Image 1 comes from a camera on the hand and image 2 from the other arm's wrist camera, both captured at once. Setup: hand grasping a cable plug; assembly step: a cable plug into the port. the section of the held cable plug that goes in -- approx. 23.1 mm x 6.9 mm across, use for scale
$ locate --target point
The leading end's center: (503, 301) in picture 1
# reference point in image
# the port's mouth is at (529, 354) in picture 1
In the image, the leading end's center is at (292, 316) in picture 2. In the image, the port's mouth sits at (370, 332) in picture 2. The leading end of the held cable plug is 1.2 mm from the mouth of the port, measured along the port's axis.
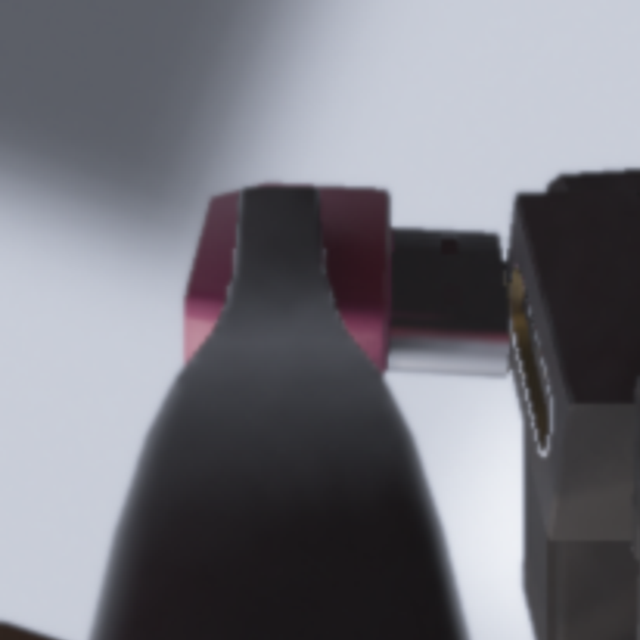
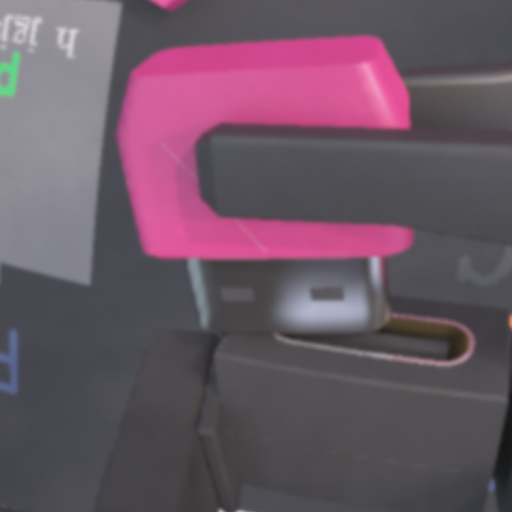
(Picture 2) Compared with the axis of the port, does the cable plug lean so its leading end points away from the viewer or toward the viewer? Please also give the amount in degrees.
Toward, 1.1°

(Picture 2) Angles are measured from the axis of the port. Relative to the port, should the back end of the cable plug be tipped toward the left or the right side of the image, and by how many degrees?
Toward the right side, 5.2 degrees

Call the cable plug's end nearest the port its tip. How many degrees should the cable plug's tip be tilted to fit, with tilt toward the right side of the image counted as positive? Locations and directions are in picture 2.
-5.2°

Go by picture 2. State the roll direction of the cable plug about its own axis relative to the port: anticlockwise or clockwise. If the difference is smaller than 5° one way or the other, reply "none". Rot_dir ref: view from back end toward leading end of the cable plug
Anticlockwise

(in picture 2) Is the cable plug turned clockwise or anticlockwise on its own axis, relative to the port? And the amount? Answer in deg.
Anticlockwise, 7.9°

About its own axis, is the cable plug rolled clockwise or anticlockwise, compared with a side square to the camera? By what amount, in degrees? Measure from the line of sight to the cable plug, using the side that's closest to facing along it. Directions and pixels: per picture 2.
Clockwise, 14.4°

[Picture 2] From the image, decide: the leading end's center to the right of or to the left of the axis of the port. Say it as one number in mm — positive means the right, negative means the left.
-9.1

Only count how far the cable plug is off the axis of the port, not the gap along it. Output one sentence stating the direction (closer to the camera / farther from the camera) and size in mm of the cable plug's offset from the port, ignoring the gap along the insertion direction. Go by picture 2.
The cable plug is 1.7 mm farther from the camera.
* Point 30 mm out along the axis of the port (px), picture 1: (224, 354)
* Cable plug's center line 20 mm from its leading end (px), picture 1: (311, 291)
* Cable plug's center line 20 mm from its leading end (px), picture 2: (269, 163)
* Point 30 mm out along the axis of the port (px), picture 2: (377, 90)
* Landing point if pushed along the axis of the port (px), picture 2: (293, 324)
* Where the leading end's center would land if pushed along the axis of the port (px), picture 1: (514, 301)

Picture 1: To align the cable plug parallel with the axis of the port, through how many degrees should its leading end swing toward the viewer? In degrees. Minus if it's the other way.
-4.3

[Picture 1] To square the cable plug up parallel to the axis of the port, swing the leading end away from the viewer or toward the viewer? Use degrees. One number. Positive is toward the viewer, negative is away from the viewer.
-4.3
